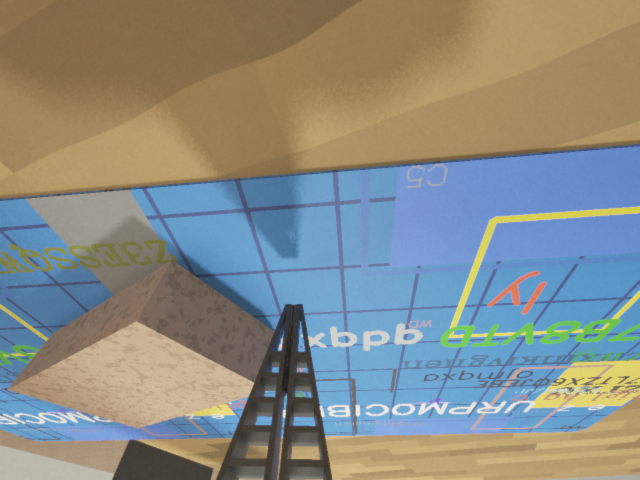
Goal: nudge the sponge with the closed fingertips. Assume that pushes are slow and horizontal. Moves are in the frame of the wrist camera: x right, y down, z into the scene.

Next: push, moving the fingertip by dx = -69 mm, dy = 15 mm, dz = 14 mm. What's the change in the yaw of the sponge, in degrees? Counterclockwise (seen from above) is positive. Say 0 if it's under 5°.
16
